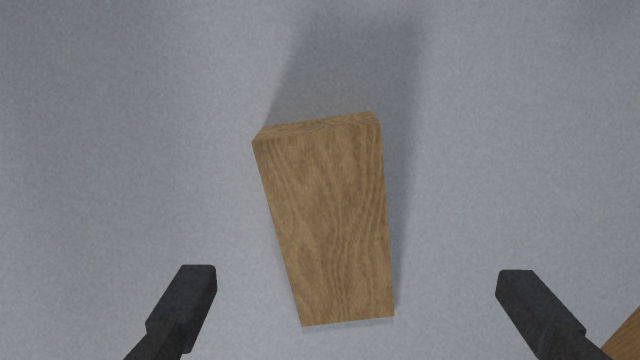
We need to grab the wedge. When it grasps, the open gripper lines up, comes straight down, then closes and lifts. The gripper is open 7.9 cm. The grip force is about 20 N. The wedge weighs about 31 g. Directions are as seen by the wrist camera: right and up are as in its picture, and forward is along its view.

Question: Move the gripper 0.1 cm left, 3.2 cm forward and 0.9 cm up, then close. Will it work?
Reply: No.

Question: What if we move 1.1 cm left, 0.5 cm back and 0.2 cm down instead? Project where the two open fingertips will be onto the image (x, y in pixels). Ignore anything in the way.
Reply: [170, 291] and [462, 295]

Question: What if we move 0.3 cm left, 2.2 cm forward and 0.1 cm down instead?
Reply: [226, 263] and [458, 267]
